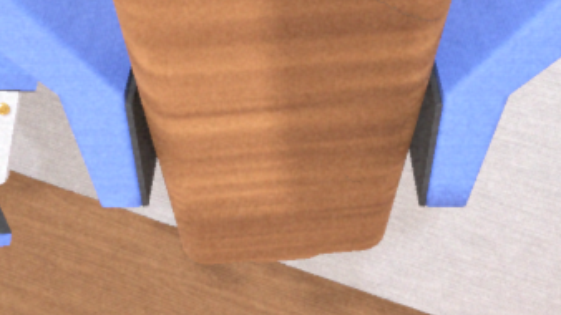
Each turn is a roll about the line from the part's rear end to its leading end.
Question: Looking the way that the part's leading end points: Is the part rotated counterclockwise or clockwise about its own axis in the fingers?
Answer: Counterclockwise
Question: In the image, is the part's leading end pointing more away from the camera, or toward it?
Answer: Away
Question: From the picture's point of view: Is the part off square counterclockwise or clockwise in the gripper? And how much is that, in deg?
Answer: Counterclockwise, 6°
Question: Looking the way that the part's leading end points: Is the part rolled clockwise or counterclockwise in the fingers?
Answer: Counterclockwise
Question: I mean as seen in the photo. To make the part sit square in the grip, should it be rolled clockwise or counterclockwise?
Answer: Clockwise
